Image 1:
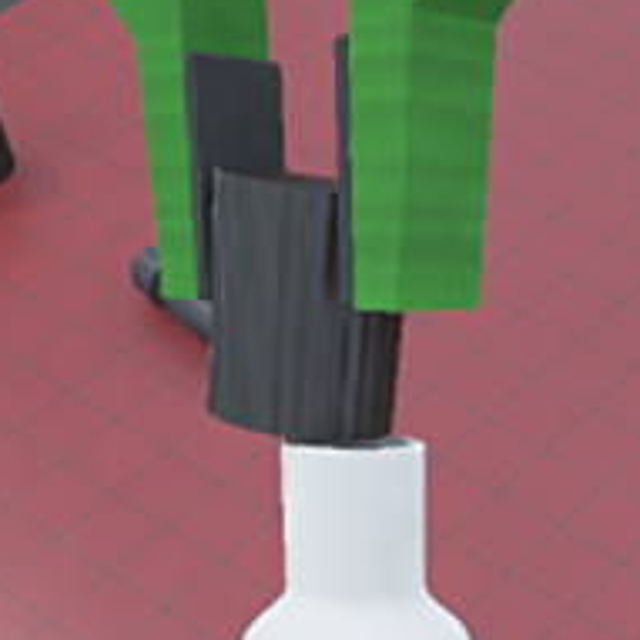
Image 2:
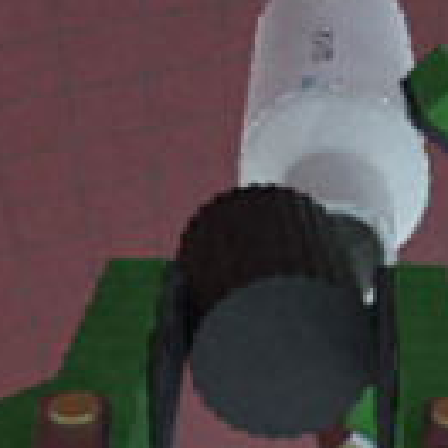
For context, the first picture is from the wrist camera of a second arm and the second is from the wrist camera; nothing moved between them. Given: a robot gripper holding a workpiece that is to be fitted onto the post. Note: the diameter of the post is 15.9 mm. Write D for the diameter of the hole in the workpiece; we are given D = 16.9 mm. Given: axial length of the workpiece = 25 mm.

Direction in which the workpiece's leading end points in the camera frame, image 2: [-0.22, -0.54, 0.81]
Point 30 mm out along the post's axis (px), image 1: [345, 145]
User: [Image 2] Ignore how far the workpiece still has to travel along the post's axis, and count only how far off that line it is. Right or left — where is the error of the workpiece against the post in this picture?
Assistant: Left
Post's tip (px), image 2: [334, 259]
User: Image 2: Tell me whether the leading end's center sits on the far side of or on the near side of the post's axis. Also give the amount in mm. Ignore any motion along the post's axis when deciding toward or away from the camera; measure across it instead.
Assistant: Near side, 0.1 mm
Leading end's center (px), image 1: [300, 419]
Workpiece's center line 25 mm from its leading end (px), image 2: [285, 359]
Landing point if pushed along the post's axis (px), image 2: [261, 254]
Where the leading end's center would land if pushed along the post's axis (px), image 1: [301, 434]
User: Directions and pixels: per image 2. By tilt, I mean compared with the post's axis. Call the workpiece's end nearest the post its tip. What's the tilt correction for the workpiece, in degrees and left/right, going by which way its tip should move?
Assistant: 8.3° right
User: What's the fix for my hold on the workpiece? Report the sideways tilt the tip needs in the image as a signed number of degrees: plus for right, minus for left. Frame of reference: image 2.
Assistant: 8.3°
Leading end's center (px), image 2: [261, 260]
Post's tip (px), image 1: [352, 442]
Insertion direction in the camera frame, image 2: [-0.08, -0.56, 0.83]
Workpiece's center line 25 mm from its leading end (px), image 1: [316, 183]
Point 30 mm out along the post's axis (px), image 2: [335, 382]
